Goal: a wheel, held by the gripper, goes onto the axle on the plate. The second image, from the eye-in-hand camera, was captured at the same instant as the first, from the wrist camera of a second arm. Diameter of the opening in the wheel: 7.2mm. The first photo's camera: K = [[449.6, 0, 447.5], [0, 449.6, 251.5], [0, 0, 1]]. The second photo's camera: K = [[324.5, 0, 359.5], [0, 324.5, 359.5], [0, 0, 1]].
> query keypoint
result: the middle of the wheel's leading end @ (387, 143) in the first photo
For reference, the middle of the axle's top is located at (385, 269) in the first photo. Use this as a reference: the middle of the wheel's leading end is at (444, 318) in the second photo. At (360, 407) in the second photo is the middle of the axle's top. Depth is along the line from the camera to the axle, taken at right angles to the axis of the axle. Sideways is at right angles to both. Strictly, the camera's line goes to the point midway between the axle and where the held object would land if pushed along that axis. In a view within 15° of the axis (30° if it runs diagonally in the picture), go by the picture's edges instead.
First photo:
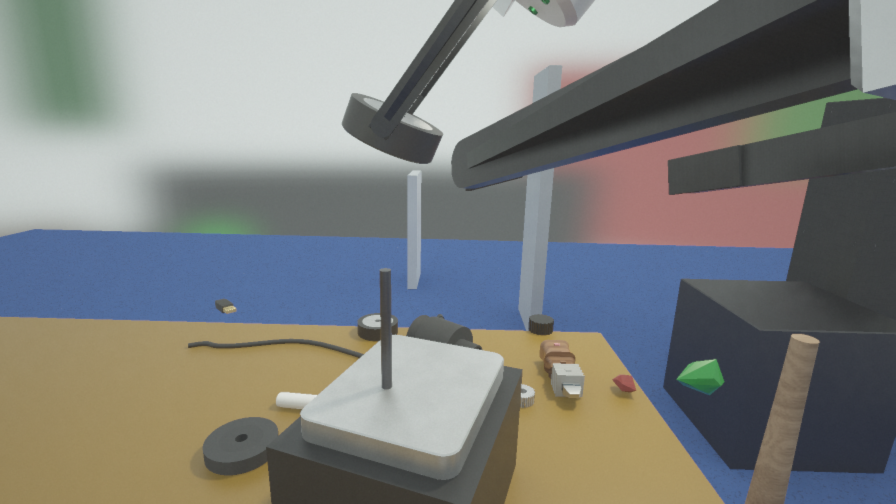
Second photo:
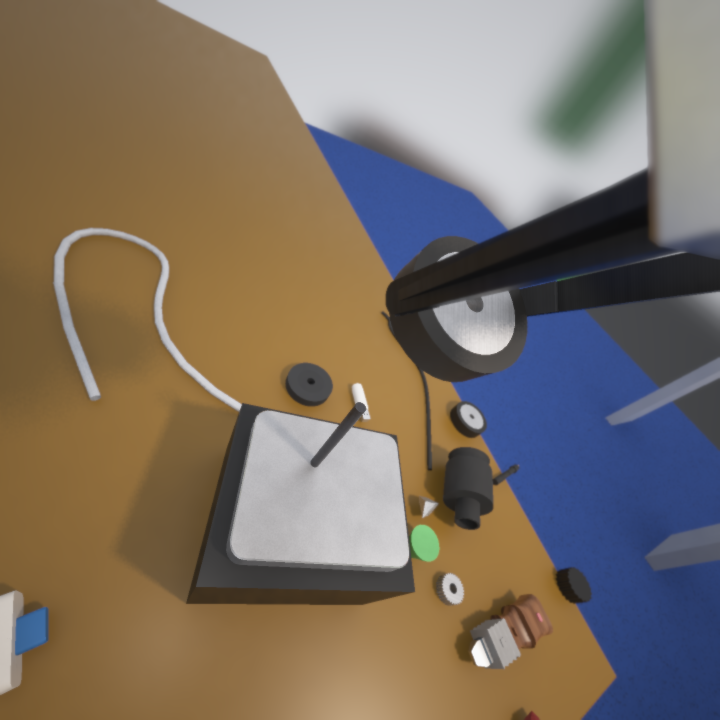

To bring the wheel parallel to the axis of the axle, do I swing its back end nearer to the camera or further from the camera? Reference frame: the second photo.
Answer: further
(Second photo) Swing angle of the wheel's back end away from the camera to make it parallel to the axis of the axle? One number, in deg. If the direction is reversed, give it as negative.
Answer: 19
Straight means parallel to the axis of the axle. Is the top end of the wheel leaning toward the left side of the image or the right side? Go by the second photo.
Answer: Right side
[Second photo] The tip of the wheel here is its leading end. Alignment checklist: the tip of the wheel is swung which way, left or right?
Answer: left
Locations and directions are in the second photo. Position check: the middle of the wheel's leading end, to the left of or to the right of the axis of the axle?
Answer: right
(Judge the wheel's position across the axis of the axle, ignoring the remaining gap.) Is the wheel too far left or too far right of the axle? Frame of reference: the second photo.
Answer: right
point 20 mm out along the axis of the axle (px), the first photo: (384, 231)
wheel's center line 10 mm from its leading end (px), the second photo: (463, 307)
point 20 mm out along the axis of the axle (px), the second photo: (380, 383)
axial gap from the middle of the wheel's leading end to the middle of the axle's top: 63.1 mm
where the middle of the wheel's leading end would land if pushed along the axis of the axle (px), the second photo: (366, 409)
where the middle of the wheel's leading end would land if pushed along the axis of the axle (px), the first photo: (388, 268)
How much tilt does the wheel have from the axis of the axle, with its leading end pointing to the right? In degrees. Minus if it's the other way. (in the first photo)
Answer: -21
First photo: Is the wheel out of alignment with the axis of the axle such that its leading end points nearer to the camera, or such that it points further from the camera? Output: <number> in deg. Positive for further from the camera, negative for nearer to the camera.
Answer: 11
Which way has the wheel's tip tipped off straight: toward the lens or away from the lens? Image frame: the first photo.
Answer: Away from the lens, by 11°.
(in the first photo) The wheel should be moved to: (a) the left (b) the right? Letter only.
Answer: a
